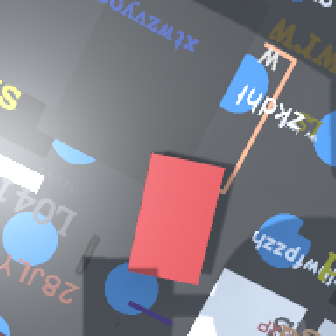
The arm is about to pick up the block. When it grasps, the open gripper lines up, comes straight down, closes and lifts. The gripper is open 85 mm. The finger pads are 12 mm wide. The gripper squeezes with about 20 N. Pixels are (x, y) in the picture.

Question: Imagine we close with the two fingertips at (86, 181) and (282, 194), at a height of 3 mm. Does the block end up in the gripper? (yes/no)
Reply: yes
